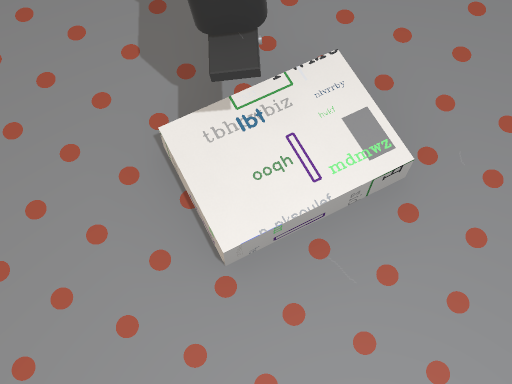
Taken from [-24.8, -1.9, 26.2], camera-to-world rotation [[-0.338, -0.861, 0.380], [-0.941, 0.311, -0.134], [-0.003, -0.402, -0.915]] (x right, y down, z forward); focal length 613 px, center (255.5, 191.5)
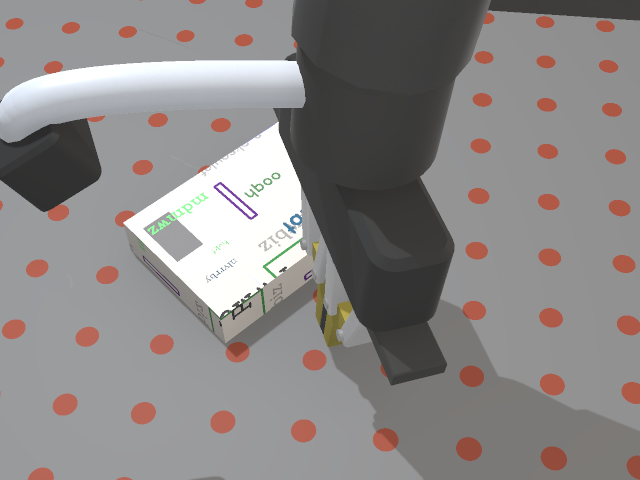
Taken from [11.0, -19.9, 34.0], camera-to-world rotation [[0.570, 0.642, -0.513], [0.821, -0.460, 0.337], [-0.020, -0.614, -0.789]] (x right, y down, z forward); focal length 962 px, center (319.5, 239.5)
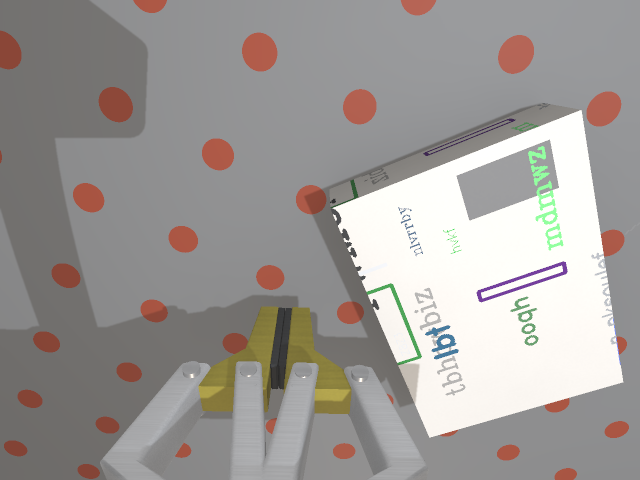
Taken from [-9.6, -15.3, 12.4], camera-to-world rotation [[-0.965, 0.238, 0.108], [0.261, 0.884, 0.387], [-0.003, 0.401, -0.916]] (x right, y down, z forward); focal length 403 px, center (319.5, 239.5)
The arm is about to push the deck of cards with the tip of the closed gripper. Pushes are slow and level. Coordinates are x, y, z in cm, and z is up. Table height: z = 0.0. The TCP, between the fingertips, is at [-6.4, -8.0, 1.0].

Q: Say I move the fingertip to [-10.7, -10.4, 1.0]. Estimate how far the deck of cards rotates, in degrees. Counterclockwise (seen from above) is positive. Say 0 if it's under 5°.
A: -26

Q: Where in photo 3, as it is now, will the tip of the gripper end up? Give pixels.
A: [397, 221]

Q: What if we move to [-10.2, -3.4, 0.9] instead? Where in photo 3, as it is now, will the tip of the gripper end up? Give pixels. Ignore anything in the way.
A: [419, 395]

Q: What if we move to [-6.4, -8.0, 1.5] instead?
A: [284, 327]
